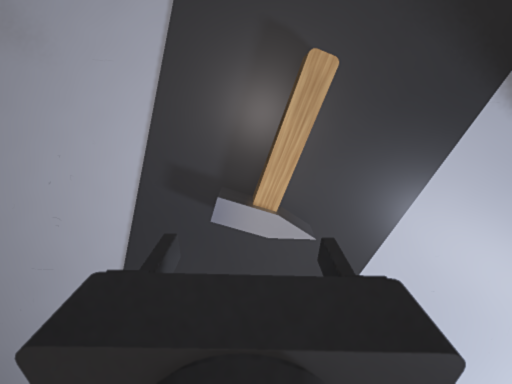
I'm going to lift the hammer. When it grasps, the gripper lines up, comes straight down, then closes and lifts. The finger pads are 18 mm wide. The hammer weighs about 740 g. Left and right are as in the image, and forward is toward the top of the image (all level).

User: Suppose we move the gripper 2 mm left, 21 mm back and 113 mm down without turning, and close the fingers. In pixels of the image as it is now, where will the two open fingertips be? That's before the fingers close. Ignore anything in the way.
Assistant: (212, 198) and (287, 200)

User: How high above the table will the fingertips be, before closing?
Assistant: 12 mm

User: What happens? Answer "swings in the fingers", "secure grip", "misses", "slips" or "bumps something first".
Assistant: secure grip
